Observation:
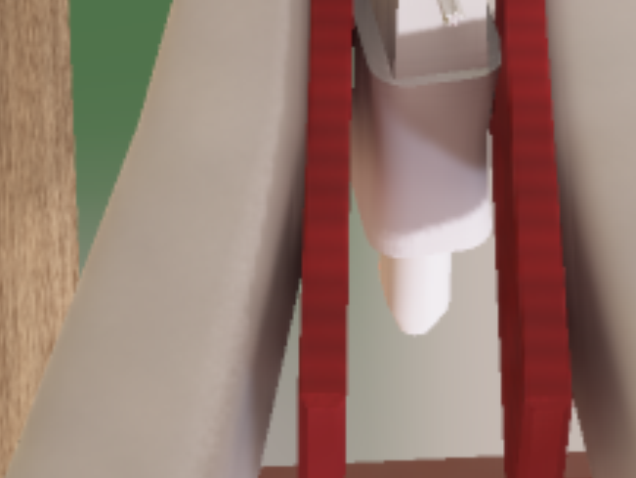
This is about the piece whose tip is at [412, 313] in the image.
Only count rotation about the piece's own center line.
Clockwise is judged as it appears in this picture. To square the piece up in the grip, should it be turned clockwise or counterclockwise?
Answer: clockwise

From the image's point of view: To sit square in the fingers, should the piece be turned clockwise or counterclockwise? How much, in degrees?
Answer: clockwise, 12 degrees
